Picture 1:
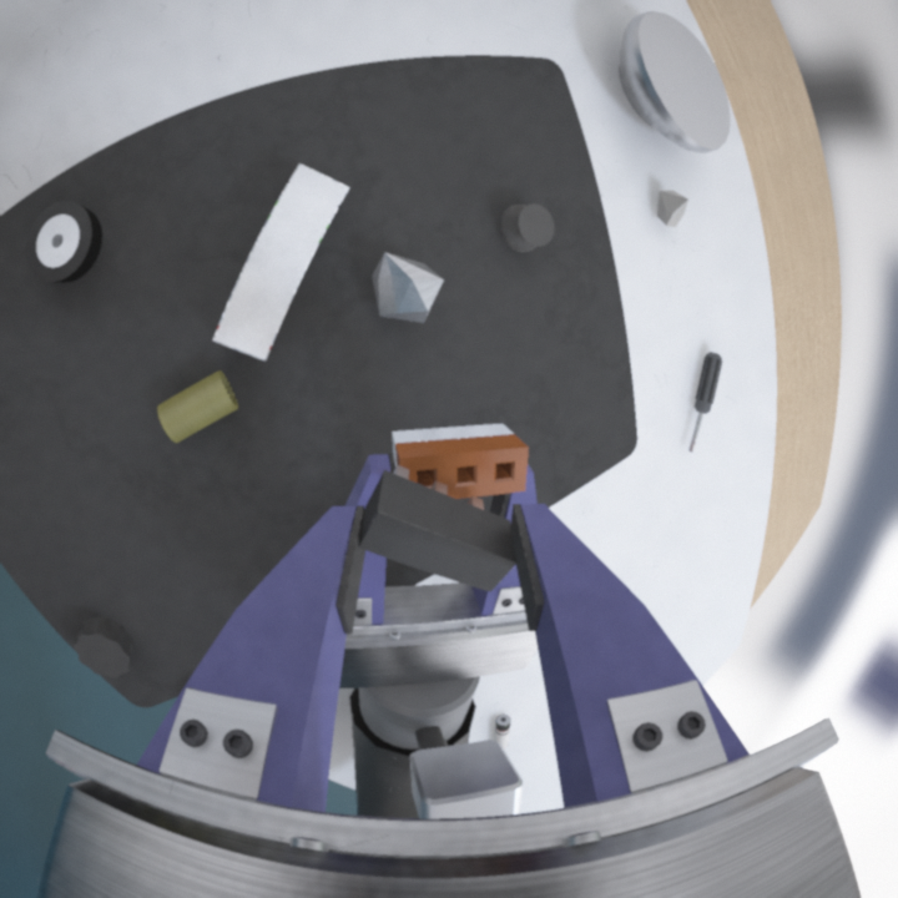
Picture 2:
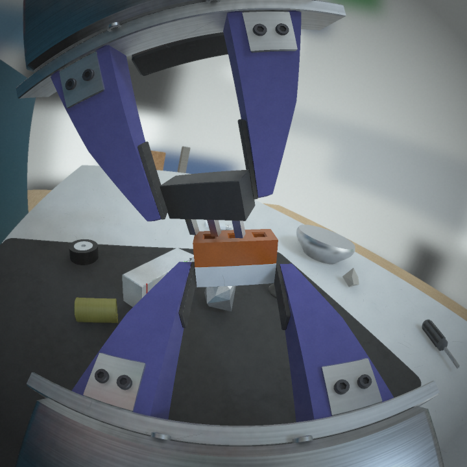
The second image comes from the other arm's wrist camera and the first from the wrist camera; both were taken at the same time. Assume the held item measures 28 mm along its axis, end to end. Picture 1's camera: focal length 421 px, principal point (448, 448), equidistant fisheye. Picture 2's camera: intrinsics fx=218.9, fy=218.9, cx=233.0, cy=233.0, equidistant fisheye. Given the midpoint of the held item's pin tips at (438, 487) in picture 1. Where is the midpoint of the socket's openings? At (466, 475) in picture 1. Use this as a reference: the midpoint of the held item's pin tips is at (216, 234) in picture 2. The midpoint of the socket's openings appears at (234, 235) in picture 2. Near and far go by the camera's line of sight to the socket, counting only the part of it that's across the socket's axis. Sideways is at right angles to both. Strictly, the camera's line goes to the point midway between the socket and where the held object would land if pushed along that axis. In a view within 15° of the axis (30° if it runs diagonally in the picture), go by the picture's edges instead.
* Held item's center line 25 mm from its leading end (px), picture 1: (439, 548)
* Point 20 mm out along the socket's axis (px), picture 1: (485, 507)
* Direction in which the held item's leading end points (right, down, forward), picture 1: [-0.03, -0.52, 0.86]
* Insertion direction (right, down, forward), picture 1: [-0.21, -0.35, 0.91]
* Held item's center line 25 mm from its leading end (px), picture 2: (203, 183)
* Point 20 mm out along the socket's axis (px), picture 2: (234, 194)
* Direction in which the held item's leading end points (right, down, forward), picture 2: [0.17, 0.83, 0.53]
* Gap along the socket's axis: 1.7 mm
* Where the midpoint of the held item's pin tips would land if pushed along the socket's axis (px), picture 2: (216, 237)
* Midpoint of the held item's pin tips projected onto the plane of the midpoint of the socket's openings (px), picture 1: (437, 485)
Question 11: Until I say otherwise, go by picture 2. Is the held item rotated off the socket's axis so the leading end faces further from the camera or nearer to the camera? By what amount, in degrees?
Further, 11 degrees
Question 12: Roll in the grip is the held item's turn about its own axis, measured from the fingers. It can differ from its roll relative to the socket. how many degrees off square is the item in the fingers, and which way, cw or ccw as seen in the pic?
28° cw
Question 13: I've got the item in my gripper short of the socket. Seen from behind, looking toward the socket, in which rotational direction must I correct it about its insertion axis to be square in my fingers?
Counter-clockwise
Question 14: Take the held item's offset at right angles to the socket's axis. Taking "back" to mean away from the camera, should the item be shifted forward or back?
back
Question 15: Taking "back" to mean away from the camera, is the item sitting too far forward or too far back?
too far forward
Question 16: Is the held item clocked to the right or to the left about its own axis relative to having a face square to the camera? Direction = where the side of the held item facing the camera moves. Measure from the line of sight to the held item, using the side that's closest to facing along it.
Left
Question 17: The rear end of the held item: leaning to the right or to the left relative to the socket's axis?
Left
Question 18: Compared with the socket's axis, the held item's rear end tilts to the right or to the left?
Left
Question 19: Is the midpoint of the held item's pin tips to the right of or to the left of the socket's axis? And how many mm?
Left, 8.6 mm
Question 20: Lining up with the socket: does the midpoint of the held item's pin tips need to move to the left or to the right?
Right
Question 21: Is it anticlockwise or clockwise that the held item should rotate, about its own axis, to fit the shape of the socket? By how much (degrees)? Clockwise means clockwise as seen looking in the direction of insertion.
Anticlockwise, 27 degrees
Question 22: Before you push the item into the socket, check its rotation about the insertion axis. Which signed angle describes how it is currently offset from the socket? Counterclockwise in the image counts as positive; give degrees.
-27°
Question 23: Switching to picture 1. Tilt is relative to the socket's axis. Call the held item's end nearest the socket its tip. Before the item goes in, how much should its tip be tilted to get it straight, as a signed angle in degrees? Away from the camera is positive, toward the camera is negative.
+5°
